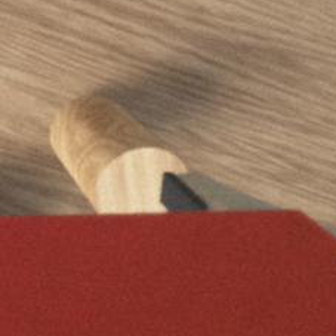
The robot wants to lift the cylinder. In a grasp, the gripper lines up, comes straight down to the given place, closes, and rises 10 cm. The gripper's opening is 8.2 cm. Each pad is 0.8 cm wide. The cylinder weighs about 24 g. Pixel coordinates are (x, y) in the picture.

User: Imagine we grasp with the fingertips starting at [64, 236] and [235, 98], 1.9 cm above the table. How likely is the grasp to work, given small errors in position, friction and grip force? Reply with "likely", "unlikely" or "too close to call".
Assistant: unlikely
